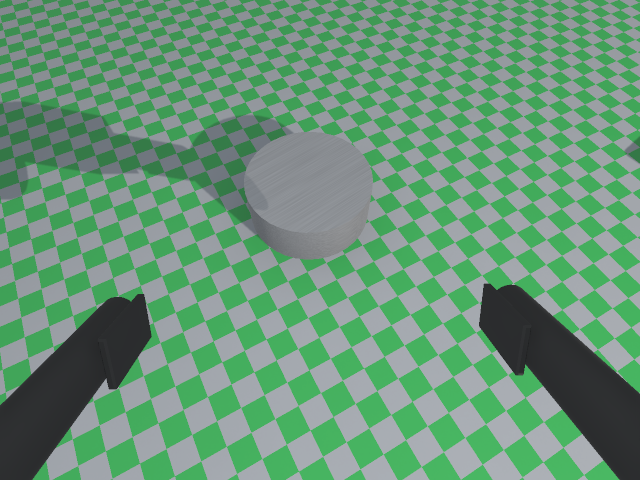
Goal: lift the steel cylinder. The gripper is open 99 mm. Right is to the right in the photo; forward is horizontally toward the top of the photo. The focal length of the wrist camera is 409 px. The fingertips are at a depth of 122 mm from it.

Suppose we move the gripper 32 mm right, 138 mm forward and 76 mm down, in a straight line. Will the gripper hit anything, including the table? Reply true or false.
true
